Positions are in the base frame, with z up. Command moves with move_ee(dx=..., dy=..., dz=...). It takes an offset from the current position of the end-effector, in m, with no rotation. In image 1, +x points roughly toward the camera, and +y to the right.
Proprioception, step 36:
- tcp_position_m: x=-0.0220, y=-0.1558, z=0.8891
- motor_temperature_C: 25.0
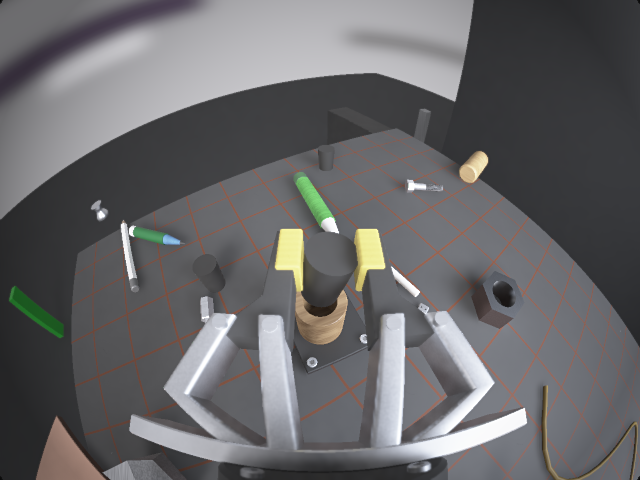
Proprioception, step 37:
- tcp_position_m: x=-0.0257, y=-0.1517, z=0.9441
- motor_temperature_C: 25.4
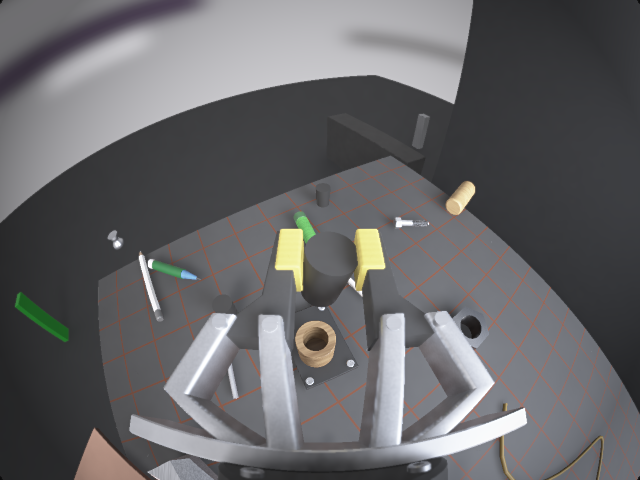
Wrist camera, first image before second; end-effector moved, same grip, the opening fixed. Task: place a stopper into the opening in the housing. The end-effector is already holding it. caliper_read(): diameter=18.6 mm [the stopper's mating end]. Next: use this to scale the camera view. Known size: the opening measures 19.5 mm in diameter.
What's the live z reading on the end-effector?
0.9441 m
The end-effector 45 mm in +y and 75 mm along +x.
move_ee(dx=0.0750, dy=0.0450, dz=0.0000)
